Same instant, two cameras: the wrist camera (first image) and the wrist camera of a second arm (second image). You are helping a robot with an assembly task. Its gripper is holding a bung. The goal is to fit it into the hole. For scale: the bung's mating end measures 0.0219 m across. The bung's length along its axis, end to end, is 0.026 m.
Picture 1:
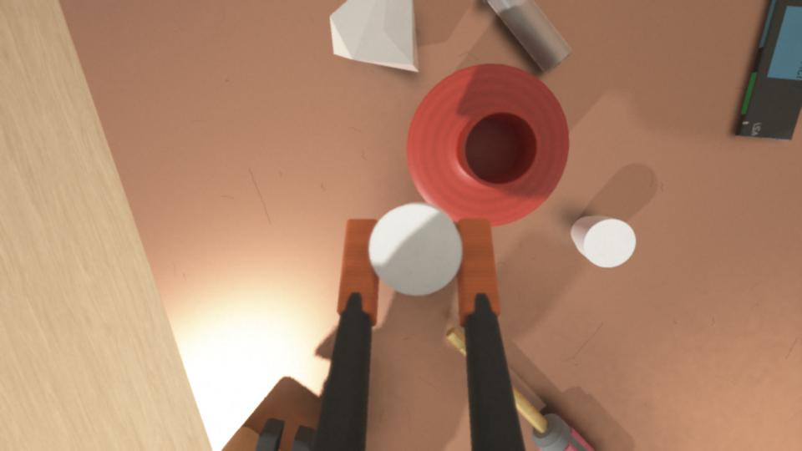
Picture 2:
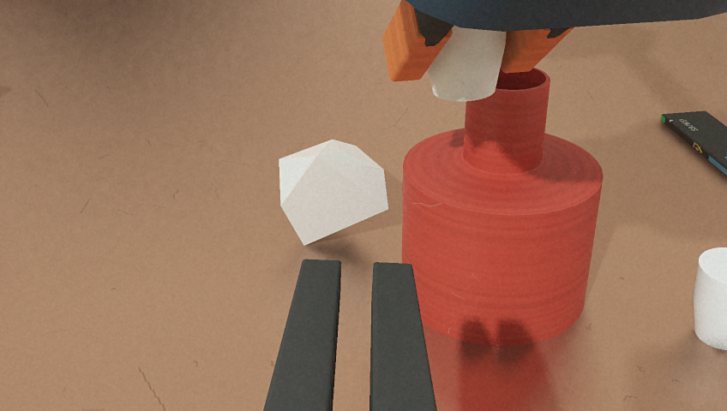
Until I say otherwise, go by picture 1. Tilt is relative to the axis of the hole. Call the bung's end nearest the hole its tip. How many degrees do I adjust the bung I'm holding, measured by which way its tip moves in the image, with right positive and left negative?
-3°
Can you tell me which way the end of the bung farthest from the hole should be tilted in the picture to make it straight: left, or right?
Right
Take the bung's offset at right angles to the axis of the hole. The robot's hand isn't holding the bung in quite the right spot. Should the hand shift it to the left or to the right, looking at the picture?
It should shift it to the right.
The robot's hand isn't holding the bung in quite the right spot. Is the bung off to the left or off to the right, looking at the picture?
It's off to the left.
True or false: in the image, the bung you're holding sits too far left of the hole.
True
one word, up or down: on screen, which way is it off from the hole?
down
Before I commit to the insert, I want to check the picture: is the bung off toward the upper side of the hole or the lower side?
It's off toward the lower side in the picture.
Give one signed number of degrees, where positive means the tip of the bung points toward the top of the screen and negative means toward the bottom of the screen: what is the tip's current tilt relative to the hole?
-2
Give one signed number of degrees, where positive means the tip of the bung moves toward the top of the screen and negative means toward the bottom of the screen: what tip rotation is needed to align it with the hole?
2
